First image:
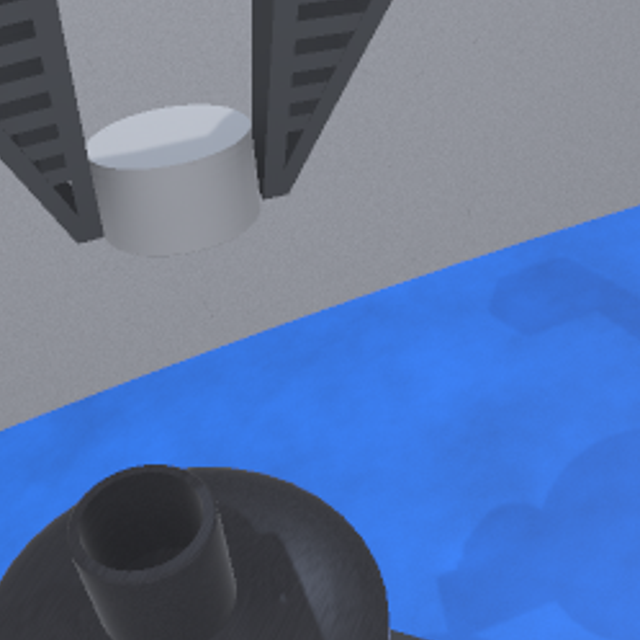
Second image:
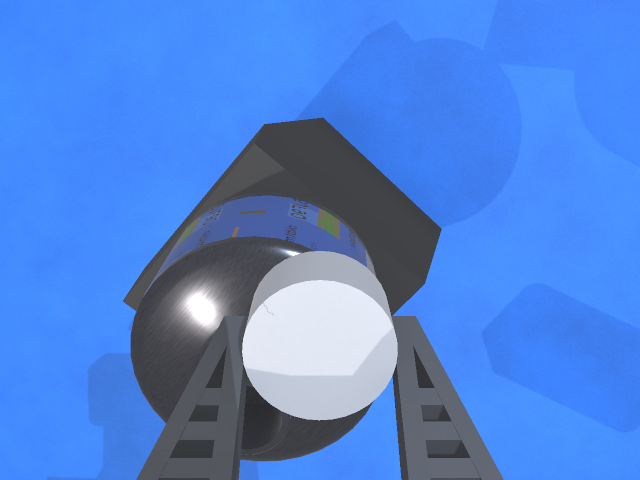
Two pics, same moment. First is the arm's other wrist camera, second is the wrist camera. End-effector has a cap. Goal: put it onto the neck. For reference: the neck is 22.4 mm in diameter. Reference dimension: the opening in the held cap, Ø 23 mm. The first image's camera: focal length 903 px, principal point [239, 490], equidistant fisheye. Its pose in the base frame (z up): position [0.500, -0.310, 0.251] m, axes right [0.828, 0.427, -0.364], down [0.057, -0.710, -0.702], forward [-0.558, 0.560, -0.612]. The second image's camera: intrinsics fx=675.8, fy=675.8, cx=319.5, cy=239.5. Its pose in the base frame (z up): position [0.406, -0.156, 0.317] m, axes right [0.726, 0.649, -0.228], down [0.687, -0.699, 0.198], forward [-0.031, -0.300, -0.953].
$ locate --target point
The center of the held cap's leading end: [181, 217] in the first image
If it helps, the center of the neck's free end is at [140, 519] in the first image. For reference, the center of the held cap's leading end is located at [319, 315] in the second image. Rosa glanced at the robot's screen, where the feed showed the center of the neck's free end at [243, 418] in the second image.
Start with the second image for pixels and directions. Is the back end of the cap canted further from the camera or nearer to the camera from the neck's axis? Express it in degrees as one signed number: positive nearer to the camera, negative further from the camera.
4.0
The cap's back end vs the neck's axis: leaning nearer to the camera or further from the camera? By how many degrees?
Nearer, 4.0 degrees
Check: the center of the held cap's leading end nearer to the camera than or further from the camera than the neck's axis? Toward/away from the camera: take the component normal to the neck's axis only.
Nearer
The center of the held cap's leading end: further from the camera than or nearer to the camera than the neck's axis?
Nearer
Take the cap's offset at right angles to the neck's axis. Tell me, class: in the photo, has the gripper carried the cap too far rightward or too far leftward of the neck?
It has carried it too far rightward.
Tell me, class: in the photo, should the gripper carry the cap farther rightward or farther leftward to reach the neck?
It should carry it farther leftward.
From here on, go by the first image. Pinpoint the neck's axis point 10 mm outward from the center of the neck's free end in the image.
[124, 472]
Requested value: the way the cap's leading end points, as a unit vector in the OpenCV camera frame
[0.12, 0.72, 0.69]
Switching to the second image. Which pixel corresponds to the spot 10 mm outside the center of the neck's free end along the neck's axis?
[237, 445]
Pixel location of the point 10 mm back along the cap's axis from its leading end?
[319, 339]
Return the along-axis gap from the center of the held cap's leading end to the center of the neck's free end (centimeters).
2.24 cm
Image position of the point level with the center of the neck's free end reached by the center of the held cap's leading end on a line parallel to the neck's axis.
[323, 267]
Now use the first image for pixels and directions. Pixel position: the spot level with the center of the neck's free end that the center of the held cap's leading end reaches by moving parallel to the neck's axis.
[203, 325]
